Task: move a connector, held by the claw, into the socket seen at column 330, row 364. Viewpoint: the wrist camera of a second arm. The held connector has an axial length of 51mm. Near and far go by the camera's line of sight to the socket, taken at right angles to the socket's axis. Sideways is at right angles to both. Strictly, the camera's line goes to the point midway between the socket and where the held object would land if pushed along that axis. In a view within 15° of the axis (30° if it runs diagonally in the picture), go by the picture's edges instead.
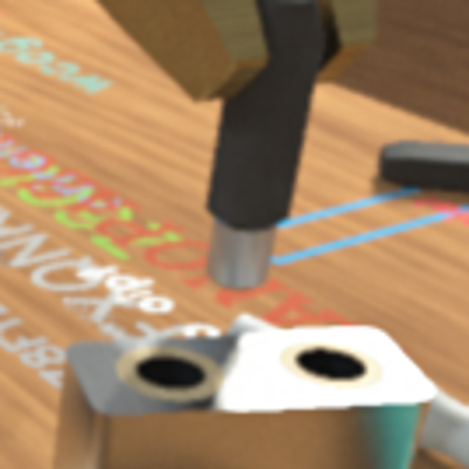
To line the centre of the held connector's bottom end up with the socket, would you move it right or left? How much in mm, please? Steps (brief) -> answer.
Bottom at x=234, y=282, socket at x=330, y=364
Gap along the axis ≈ 3.0 mm
Pushed straight in, it lands at x=231, y=297
Its miss has a component of 110.7 px left
Scale that way ≈ 6.06 px/mm
Offset = 110.7 / 6.06 = 18.3 mm
So: 18.3 mm right
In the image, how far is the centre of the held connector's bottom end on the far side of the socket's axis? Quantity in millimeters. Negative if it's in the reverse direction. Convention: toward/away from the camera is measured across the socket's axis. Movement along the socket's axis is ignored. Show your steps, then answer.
Bottom at x=234, y=282, socket at x=330, y=364
Gap along the axis ≈ 3.0 mm
Pushed straight in, it lands at x=231, y=297
Its miss has a component of 50.5 px farther from the camera
Scale that way ≈ 2.63 px/mm
Offset = 50.5 / 2.63 = 19.2 mm
So: +19.2
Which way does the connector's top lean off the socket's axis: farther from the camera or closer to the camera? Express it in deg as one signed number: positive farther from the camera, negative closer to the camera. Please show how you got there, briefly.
Bottom at x=234, y=282
30 mm back along its center line: x=263, y=122
If it were straight, that would be at x=264, y=122
The difference has a component of 0.2 px farther from the camera
At about 2.03 px/mm, that's 0.2 / 2.03 = 0.1 mm
Its top leans asin(0.1 / 30) = 0° that way
So: 0
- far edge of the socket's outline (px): x=333, y=348
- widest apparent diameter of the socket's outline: 74 px
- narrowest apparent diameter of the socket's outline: 33 px
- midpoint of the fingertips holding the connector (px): x=285, y=76
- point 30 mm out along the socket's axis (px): x=371, y=196
